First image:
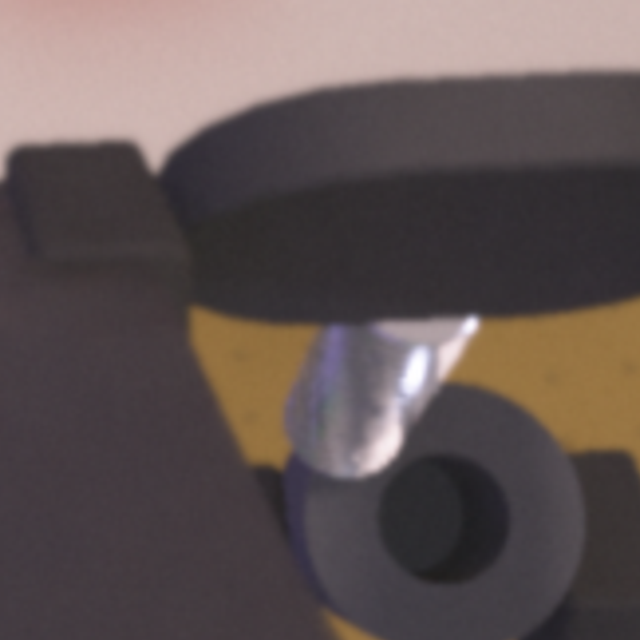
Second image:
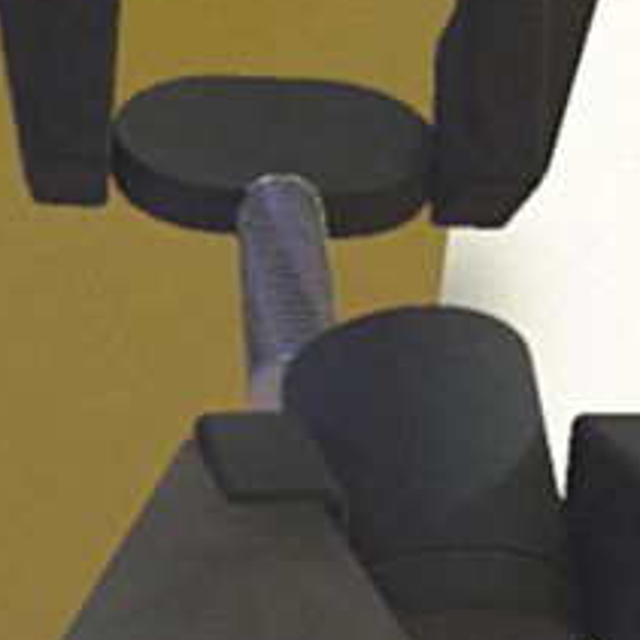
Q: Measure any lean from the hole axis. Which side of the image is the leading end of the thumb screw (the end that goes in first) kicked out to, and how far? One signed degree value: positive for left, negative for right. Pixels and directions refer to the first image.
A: 3°

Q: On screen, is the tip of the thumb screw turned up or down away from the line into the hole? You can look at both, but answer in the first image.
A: down

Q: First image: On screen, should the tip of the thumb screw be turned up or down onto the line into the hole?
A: up

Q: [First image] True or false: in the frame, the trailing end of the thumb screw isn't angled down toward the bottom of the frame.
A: True

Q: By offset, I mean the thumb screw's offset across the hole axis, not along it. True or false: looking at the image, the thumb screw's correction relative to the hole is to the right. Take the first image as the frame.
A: True

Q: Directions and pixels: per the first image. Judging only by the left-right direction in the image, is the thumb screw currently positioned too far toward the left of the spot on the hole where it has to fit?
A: Yes

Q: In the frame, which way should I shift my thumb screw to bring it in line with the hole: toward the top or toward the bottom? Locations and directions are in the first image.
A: bottom

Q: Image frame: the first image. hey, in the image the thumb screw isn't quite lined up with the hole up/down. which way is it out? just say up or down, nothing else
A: up

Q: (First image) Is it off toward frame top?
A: Yes
